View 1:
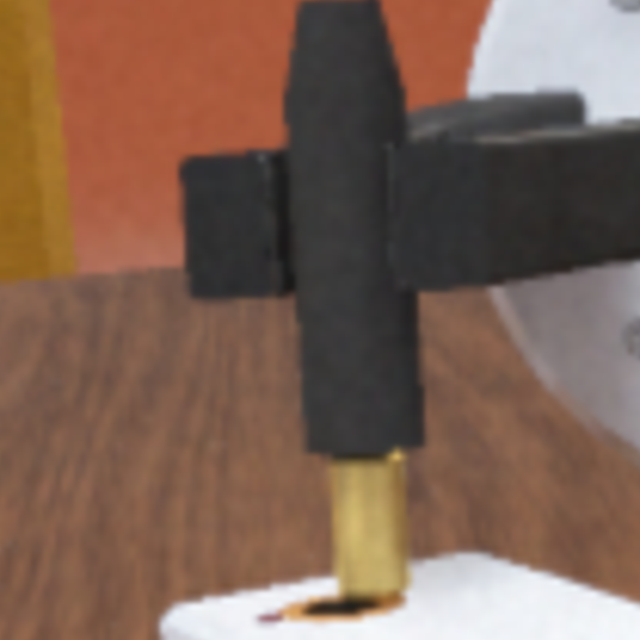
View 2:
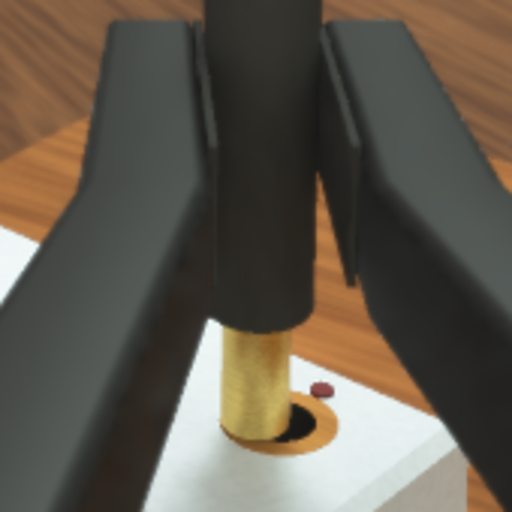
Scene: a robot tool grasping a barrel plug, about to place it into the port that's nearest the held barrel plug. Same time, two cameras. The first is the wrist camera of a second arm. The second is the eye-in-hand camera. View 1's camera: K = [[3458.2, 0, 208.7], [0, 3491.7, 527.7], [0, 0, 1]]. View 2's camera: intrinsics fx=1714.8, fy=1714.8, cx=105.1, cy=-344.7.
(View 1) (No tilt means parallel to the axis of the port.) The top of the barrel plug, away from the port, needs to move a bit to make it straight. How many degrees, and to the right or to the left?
2° to the left
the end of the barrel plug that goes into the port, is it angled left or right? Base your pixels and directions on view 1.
left
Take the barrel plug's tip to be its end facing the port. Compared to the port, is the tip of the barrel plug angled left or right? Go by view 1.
Left.
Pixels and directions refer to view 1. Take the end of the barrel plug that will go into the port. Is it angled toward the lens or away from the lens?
Toward the lens
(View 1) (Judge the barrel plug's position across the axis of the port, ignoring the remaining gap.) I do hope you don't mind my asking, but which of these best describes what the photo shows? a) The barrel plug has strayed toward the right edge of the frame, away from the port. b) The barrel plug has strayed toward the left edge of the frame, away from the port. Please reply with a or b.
a
